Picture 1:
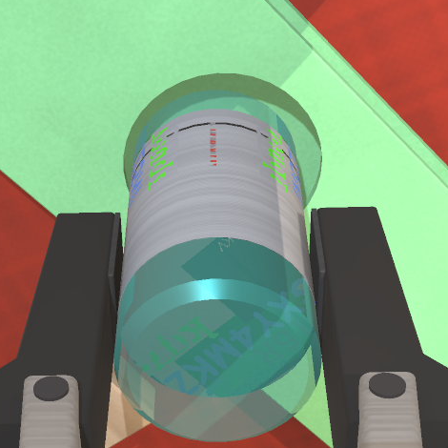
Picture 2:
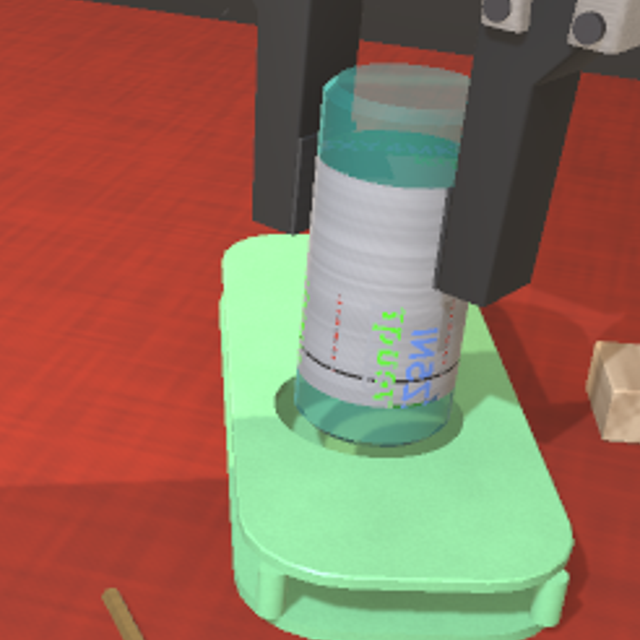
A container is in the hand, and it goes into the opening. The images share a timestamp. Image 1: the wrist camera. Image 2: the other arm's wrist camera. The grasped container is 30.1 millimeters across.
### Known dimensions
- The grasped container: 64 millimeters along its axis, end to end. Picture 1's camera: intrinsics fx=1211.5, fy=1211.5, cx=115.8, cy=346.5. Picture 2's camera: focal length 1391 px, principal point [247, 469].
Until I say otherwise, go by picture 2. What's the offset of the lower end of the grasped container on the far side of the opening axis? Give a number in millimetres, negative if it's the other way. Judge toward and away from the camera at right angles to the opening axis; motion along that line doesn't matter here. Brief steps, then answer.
Picture 2: leading end at [371, 412], opening at [368, 408]
Picture 1: leading end at [214, 160], opening at [222, 165]
Let g be the gap along the axis, d the offset away from picture 2's camera, and s the offset to the right in picture 2
s ≈ 0.5 mm
In picture 2 it looks -0.7 mm out along the axis: 0.88 g + 0.48 d = -0.7
In picture 1 it looks -1.4 mm across the axis (right is positive): 0.53 d - 0.85 s = -1.4
Solving: g = 0.2 mm, d = -1.8 mm
=> -1.8
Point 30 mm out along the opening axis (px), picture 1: [223, 252]
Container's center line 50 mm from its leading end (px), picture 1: [216, 318]
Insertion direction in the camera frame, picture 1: [0.06, -0.61, 0.79]
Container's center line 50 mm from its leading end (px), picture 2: [403, 162]
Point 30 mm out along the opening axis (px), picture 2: [387, 265]
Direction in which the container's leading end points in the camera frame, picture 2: [-0.07, 0.85, 0.52]
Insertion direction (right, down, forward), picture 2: [-0.07, 0.85, 0.52]
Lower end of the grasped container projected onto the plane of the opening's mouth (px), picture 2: [370, 413]
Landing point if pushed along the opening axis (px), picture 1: [214, 159]

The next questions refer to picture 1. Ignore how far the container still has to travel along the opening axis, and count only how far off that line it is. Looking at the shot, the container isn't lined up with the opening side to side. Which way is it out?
Left

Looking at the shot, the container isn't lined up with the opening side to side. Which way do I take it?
Right
